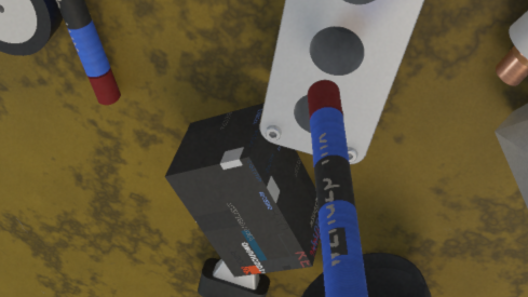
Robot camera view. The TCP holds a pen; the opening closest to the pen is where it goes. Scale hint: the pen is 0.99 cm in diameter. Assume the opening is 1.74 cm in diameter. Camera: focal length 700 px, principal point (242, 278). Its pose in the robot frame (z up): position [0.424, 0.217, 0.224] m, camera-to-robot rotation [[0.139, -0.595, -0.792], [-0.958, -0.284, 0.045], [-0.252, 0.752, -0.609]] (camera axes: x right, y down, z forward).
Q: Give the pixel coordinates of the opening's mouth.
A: (336, 51)

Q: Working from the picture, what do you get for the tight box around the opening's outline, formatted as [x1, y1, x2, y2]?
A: [309, 26, 364, 75]

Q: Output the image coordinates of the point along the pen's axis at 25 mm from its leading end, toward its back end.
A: (329, 145)

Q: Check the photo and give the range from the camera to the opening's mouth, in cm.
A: 23.2 cm

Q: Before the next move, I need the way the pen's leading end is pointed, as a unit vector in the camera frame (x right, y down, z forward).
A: [0.00, -0.79, 0.62]

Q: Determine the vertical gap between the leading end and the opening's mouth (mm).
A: 13.6

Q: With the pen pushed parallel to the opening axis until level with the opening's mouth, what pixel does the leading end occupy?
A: (331, 65)

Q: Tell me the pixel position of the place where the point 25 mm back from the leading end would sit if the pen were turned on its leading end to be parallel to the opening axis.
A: (307, 142)

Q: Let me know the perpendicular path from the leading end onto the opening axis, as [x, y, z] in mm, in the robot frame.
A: [5.5, -0.5, 0.0]

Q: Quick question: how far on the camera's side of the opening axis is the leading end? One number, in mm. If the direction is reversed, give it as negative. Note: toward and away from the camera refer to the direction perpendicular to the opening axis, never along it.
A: -5.5

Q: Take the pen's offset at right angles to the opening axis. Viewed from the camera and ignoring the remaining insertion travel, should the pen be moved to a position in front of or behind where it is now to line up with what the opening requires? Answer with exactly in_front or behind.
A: in_front

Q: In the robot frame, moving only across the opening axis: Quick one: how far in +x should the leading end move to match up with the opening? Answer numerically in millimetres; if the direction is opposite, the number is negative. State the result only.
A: +5.5

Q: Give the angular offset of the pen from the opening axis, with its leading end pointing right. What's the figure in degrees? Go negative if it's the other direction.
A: -14.5

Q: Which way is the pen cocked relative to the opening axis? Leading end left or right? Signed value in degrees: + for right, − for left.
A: -14.5

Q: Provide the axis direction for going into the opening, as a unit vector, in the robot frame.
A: [0.00, 0.00, -1.00]
